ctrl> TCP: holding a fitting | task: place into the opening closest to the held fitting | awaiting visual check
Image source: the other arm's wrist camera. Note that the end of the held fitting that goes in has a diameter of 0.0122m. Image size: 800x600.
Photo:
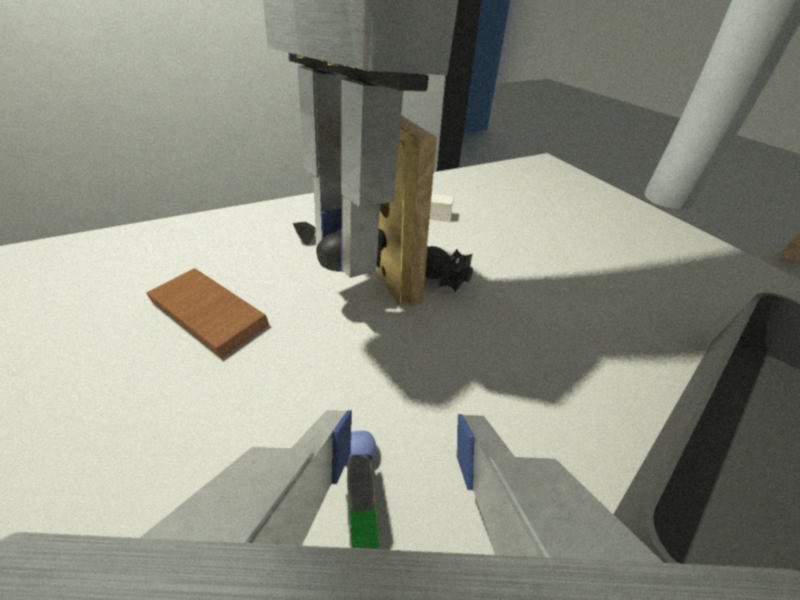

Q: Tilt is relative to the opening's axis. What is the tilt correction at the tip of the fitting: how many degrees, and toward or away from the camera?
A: 12° toward the camera

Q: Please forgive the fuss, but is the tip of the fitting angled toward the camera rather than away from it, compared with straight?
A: No

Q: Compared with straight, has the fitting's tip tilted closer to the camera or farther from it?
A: Farther from the camera.

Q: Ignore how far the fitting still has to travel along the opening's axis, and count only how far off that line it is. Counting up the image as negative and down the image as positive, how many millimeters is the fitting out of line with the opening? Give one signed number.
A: +2.0 mm

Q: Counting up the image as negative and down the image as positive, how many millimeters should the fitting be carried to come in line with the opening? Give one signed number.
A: -2.0 mm
